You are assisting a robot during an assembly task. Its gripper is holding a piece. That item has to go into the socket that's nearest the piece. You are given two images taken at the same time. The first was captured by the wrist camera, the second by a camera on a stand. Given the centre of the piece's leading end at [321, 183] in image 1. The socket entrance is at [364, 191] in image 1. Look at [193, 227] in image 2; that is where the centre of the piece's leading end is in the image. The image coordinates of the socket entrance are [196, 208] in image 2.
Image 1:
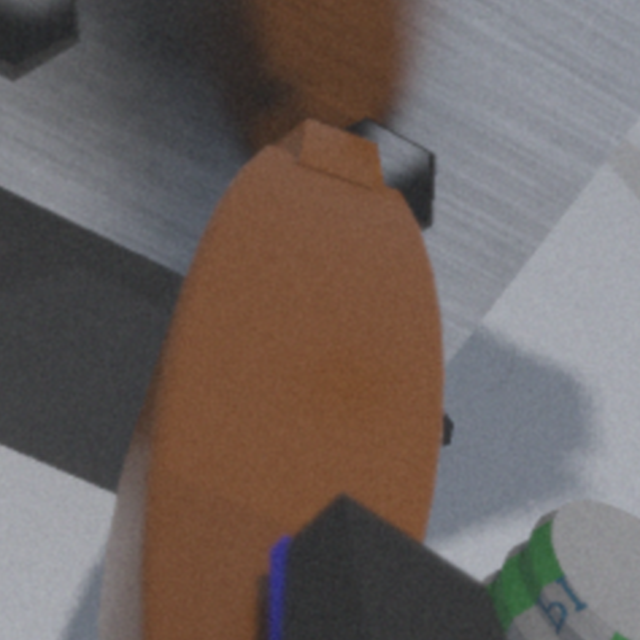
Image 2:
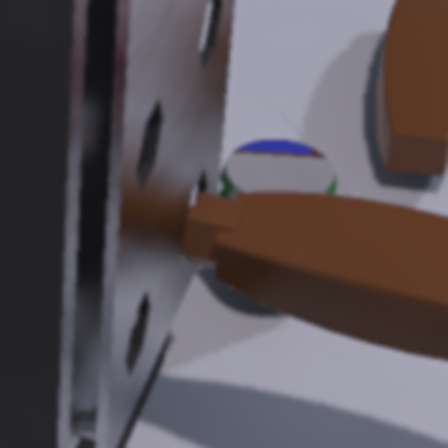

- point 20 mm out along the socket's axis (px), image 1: [362, 299]
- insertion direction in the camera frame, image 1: [0.05, -0.73, 0.69]
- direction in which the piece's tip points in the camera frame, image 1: [0.11, -0.69, 0.72]
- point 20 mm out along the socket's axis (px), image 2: [292, 229]
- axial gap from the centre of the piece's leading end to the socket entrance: 1 mm
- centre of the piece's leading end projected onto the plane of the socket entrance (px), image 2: [190, 226]
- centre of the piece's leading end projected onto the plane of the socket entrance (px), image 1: [321, 180]

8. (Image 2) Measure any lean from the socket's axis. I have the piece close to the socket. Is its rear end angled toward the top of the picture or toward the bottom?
Bottom

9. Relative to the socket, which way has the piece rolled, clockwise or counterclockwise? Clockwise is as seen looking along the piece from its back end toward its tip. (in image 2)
counterclockwise

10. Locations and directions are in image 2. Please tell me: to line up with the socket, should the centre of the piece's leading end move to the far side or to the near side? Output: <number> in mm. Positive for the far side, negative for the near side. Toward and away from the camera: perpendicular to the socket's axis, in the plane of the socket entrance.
3

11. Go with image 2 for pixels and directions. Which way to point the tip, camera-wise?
Toward the camera.

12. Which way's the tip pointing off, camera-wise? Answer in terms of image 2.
Away from the camera.
